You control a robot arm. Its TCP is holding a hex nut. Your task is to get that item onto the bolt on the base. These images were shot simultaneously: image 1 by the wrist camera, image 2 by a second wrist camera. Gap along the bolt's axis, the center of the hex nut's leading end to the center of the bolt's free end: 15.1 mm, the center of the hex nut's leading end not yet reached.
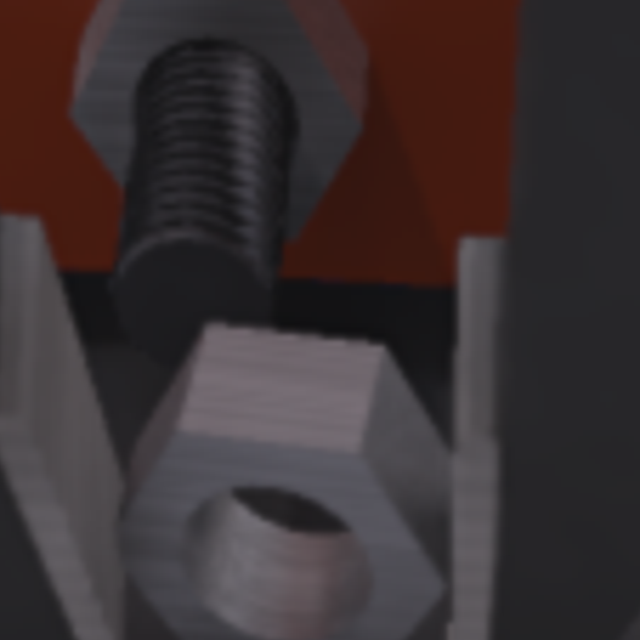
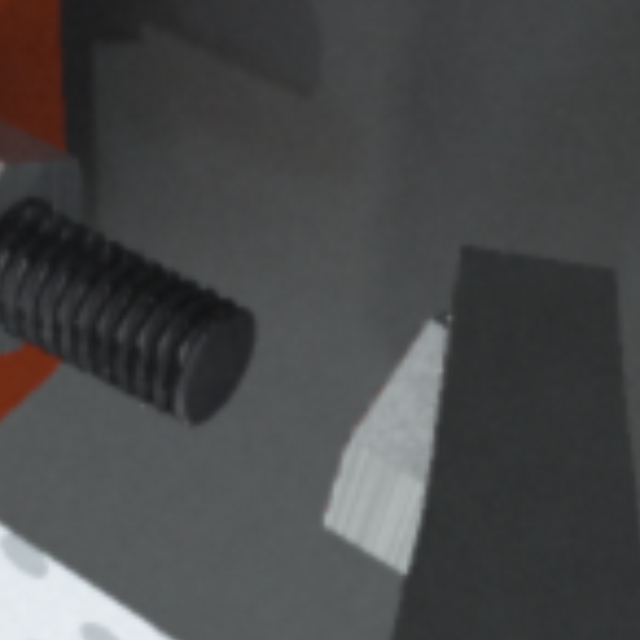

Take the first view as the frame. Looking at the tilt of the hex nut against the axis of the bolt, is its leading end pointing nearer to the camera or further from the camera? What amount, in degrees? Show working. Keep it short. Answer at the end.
If it were straight, the hex nut would be seen about 40° from end-on
It's seen about 41° from end-on
Its rear end leans 41 - 40 = 1° further from the camera, so its leading end points nearer to the camera
Final answer: 1° nearer
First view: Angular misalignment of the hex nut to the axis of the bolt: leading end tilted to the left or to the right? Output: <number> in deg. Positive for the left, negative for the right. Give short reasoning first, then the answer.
Leading end at (303, 458)
10 mm back along its center line: (270, 586)
If it were straight, that would be at (293, 587)
The difference has a component of 22.0 px to the left
At about 19.01 px/mm, that's 22.0 / 19.01 = 1.2 mm
Its rear end leans asin(1.2 / 10) = 7° that way, so its leading end points to the right
Final answer: -7
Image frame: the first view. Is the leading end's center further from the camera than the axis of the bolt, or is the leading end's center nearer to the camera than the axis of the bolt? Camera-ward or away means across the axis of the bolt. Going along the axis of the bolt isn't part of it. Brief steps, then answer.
The first view: leading end at (303, 458), bolt at (193, 308)
The second view: leading end at (396, 407), bolt at (221, 369)
Let g be the gap along the axis, d the offset away from the first view's camera, and s the offset to the right in the first view
s ≈ 7.0 mm
In the first view it looks 6.3 mm out along the axis: 0.6 g + 0.8 d - 0.03 s = 6.3
In the second view it looks 11.3 mm out along the axis: 0.93 g + 0.28 d - 0.25 s = 11.3
Solving: g = 15.0 mm, d = -3.1 mm
Final answer: Nearer
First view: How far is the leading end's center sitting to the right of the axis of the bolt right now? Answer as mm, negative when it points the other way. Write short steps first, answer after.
Leading end at (303, 458), bolt at (193, 308)
Gap along the axis ≈ 15.1 mm
Pushed straight on, it lands at (317, 283)
Its miss has a component of 120.7 px to the right
Scale that way ≈ 17.23 px/mm
Offset = 120.7 / 17.23 = 7.0 mm
Final answer: 7.0
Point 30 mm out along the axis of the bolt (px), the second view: (584, 555)
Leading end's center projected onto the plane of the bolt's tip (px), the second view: (207, 311)
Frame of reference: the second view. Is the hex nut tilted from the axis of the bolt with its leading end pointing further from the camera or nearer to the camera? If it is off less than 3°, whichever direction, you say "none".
Nearer
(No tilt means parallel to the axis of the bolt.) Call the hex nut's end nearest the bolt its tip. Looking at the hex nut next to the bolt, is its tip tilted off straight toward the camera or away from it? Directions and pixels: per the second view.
Its tip is tilted off toward the camera.
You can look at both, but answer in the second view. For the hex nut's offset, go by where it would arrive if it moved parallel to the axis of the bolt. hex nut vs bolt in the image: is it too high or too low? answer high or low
high
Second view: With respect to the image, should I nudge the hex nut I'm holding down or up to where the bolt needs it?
down
